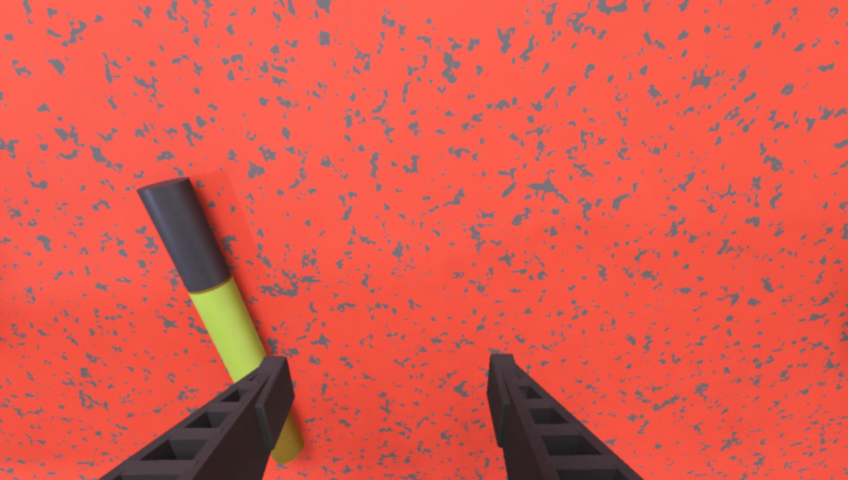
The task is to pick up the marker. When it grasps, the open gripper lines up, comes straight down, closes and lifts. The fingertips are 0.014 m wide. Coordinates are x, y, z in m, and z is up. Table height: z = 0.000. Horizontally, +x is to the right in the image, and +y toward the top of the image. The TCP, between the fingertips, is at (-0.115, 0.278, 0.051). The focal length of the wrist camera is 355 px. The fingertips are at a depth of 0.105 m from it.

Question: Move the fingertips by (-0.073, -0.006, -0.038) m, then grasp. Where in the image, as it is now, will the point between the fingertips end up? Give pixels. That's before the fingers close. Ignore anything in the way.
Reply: (214, 315)

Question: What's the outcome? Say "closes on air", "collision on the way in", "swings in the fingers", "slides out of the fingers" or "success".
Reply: slides out of the fingers
